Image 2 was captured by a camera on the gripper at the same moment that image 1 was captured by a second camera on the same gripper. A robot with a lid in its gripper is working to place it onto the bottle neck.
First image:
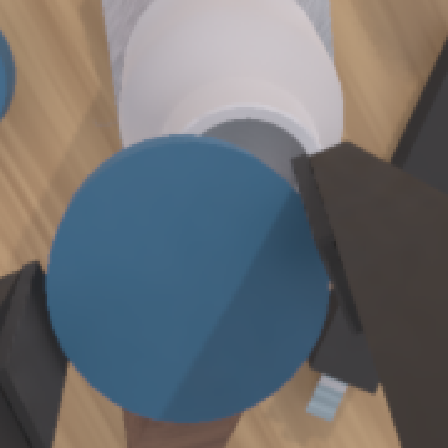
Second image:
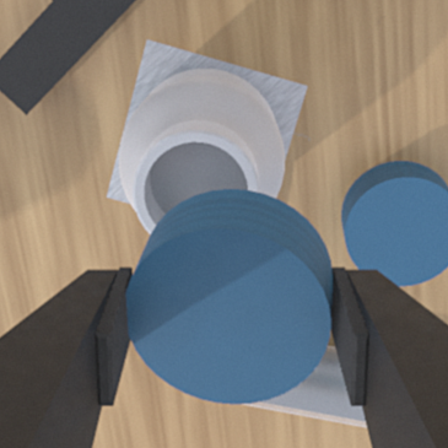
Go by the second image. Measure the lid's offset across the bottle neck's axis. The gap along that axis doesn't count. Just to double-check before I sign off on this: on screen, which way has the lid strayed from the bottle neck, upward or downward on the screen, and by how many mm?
Downward, 6.2 mm
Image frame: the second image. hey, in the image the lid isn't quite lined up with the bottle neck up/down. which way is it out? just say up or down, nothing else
down
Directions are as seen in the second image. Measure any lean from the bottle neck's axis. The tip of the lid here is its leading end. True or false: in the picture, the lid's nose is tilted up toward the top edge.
True
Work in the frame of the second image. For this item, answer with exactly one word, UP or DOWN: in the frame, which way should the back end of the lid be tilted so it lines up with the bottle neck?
UP
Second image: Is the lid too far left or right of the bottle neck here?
right
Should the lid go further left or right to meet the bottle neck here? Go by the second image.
left
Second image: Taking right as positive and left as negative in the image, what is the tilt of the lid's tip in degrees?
7°
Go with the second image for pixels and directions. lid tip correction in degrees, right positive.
-7
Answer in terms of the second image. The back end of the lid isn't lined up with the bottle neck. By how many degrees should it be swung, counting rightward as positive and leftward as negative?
+7°
